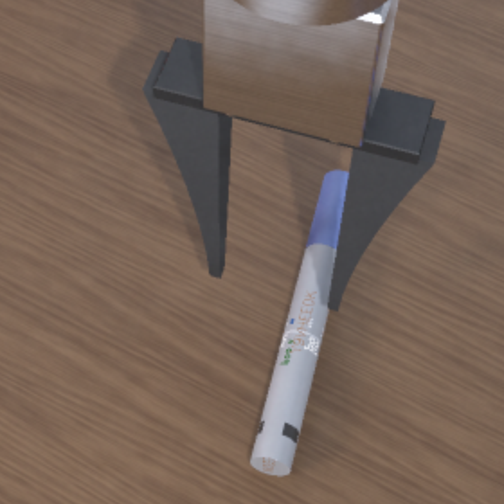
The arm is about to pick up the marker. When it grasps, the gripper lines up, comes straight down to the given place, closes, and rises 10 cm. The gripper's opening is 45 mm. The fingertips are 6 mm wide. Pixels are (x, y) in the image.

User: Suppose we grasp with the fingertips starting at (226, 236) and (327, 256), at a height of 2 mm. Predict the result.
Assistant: A finger hits the marker on the way in.
